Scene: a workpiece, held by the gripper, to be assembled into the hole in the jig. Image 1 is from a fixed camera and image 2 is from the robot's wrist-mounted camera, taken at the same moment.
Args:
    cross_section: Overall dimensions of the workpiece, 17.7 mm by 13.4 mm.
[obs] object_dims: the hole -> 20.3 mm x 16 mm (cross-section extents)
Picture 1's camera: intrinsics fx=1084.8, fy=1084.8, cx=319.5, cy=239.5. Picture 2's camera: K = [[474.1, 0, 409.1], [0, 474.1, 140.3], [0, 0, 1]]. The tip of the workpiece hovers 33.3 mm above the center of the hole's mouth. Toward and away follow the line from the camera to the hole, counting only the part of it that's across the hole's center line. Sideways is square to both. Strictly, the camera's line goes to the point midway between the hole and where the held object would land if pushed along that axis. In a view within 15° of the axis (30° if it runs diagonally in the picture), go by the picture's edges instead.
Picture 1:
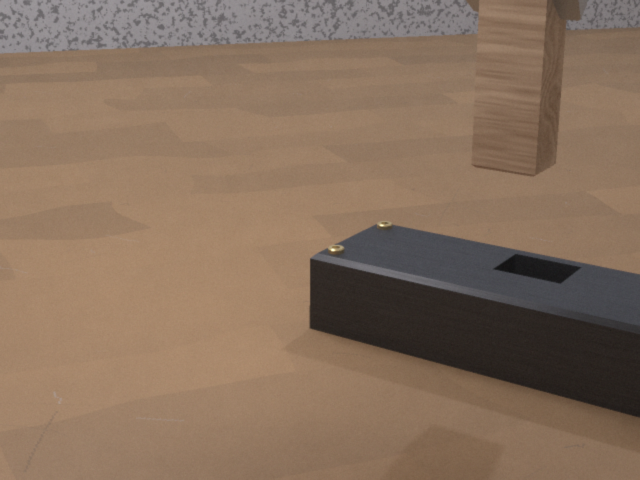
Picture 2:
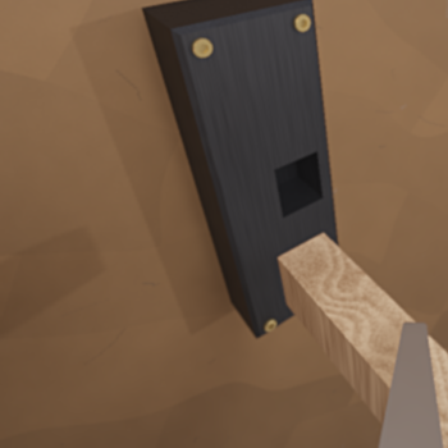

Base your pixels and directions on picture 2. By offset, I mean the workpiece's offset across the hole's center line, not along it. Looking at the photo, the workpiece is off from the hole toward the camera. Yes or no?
Yes

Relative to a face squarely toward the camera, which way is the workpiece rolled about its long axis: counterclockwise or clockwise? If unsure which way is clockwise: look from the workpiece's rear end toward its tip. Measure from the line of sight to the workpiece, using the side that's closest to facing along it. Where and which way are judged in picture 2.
Clockwise

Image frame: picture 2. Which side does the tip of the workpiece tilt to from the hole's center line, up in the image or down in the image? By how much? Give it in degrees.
0°

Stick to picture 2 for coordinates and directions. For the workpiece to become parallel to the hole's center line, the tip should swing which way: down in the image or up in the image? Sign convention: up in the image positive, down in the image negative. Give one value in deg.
0

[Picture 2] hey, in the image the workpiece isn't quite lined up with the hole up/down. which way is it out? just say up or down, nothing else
down
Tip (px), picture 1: [513, 167]
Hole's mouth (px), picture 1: [537, 268]
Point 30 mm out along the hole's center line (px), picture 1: [545, 165]
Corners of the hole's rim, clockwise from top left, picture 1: [492, 269], [515, 253], [581, 267], [560, 283]
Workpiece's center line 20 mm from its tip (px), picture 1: [518, 90]
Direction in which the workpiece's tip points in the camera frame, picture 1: [0.00, 0.95, 0.33]
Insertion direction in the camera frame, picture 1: [-0.01, 0.95, 0.32]
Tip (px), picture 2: [303, 267]
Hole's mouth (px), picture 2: [300, 184]
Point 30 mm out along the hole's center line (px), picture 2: [352, 232]
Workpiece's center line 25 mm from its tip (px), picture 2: [358, 328]
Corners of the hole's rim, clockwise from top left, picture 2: [273, 169], [317, 151], [323, 198], [282, 218]
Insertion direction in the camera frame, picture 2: [-0.67, -0.41, 0.62]
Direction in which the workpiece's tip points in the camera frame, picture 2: [-0.66, -0.41, 0.63]
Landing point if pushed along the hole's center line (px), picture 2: [247, 205]
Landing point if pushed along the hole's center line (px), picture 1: [505, 286]
